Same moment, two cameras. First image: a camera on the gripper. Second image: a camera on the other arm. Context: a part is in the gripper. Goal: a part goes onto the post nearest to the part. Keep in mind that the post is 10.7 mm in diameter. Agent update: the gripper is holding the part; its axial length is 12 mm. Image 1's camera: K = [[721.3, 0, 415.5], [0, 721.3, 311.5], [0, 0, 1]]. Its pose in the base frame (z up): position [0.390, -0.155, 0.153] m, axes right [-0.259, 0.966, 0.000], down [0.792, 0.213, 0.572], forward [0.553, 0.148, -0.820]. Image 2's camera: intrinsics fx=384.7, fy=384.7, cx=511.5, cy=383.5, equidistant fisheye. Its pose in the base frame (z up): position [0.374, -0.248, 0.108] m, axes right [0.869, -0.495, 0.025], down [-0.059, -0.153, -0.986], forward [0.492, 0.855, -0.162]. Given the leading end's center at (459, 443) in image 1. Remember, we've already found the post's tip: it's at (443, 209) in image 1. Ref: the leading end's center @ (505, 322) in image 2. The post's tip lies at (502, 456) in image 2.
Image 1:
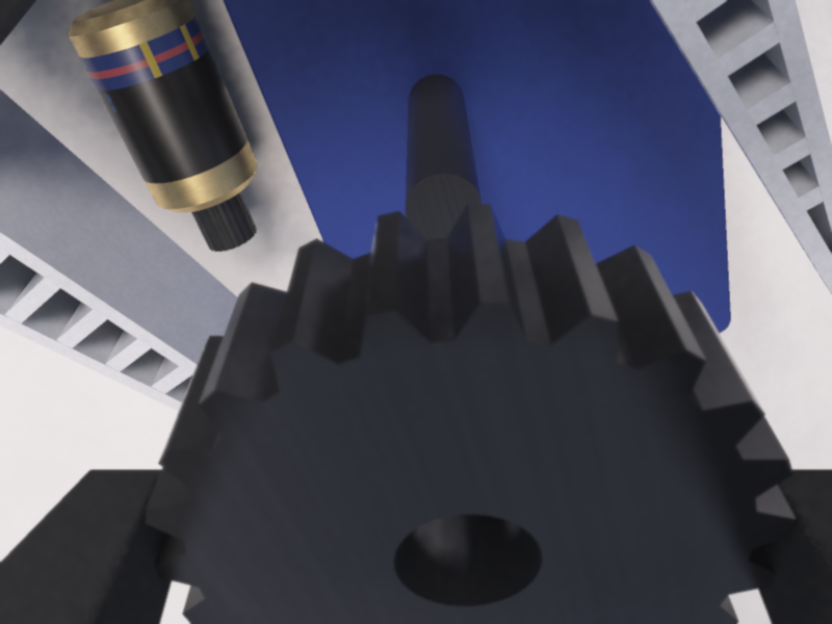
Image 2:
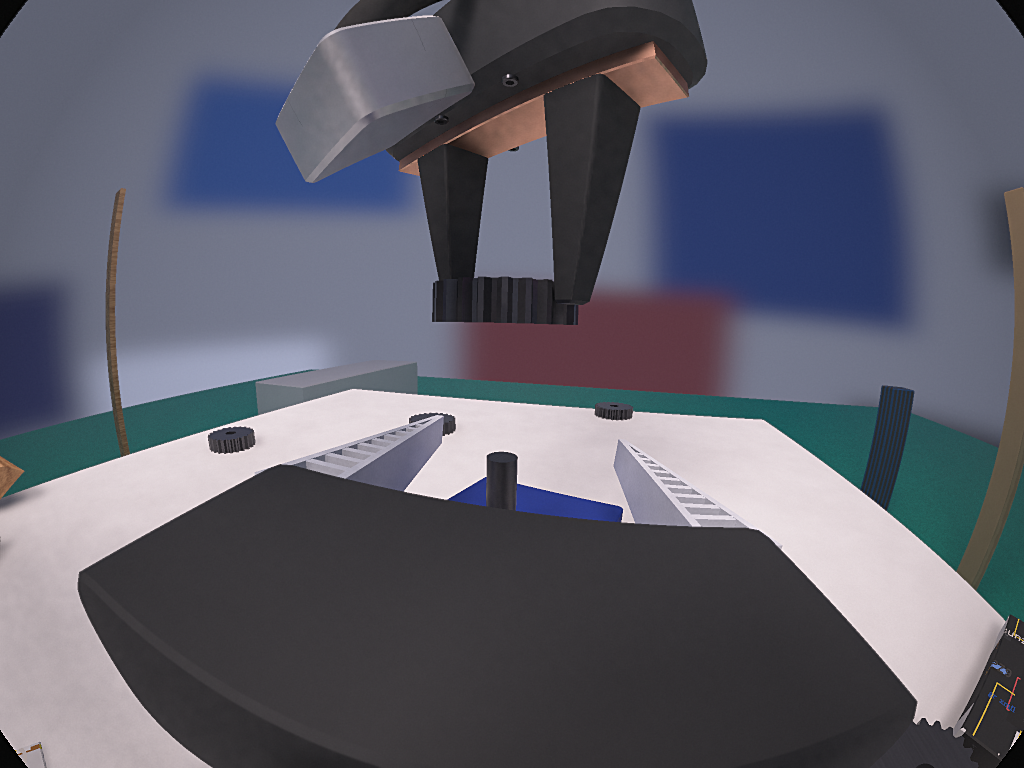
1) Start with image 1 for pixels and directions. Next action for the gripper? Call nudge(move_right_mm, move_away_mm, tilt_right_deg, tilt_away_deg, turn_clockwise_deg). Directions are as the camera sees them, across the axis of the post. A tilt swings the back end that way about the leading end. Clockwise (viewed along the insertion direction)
nudge(0.0, 0.0, 0, 0, 0)
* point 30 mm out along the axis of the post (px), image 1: (452, 339)
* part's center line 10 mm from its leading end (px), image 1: (466, 538)
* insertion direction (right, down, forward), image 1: [0.00, -0.57, 0.82]
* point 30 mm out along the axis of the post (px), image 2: (503, 369)
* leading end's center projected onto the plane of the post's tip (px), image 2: (502, 456)
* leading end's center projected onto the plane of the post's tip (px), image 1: (443, 209)
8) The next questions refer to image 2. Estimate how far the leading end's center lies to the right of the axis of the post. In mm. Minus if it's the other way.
0.0
